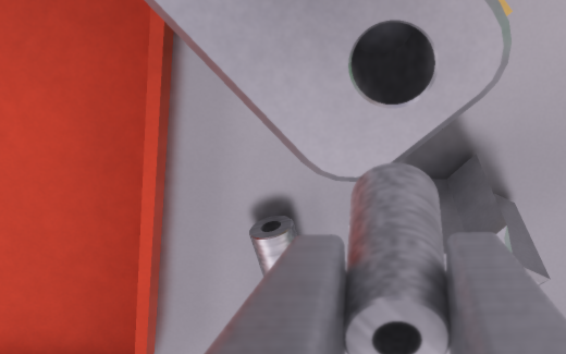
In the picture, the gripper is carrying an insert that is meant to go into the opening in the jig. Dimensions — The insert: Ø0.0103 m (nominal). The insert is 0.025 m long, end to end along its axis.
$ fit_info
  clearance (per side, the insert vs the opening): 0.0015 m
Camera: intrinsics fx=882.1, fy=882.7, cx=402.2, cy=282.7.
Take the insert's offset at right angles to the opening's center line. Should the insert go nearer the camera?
Yes
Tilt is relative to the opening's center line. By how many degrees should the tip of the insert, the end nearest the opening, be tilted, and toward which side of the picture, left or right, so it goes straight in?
6° to the left
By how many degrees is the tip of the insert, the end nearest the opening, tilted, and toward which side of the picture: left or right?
6° to the right
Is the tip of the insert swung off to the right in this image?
Yes.
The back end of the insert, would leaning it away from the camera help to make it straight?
No
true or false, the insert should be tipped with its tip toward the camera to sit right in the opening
false
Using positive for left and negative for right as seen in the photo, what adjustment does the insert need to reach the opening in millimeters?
-4 mm
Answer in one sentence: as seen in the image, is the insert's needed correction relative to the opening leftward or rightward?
Its needed correction is rightward.
